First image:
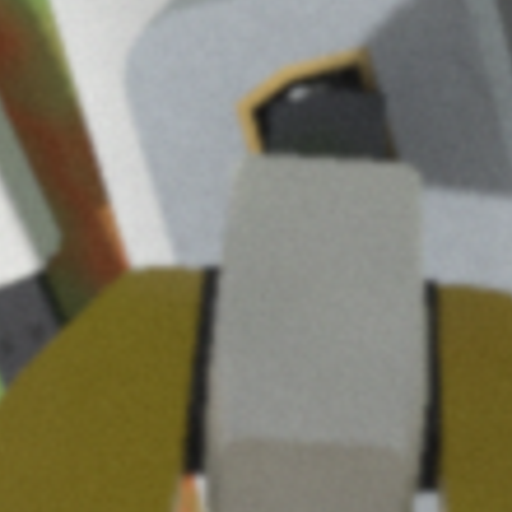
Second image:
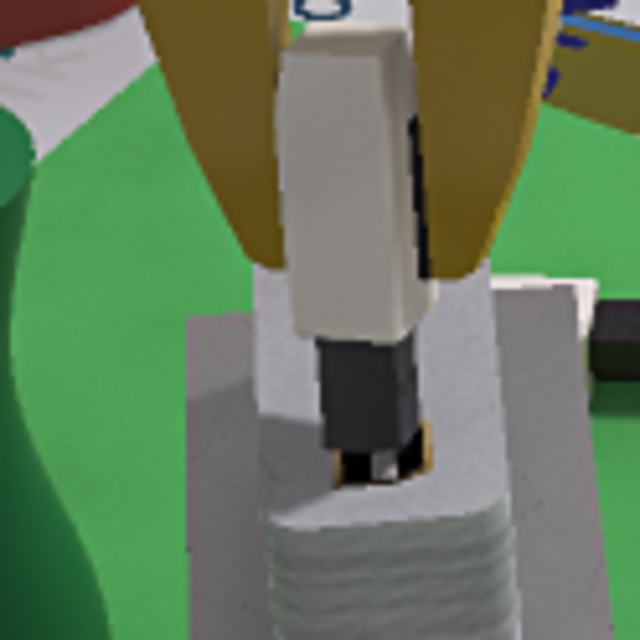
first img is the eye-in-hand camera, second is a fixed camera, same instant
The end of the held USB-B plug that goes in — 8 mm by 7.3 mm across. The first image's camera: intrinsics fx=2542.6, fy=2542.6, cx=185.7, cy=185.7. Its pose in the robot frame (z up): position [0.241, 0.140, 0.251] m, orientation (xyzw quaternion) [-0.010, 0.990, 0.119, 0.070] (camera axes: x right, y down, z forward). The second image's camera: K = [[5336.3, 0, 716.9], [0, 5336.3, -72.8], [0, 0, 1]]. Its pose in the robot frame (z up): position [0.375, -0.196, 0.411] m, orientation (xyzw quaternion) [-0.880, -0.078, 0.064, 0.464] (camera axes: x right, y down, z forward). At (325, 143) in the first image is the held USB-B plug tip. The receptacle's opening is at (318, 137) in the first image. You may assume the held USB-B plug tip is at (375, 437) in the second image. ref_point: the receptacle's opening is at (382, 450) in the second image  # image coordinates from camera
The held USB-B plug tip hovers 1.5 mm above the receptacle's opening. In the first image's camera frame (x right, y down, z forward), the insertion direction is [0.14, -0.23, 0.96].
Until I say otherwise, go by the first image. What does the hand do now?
Swing the held USB-B plug's tail end 4° left and 16° up in the image, pivoting on its tip. Twist it 20° counterclockwise, as seen from its tail end. Move the held USB-B plug 0.6 mm left. Then guide it straight in.
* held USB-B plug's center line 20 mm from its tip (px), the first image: (318, 311)
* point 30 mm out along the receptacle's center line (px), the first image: (267, 257)
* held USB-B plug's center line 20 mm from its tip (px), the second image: (360, 238)
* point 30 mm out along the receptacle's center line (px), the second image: (357, 196)
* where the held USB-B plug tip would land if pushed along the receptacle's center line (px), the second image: (376, 449)
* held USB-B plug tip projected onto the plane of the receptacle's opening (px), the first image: (328, 138)

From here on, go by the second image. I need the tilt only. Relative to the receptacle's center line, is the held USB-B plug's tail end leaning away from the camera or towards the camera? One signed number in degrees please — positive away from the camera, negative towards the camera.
17

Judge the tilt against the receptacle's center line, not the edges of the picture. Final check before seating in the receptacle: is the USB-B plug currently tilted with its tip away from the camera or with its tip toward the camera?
It is tilted with its tip 17° toward the camera.
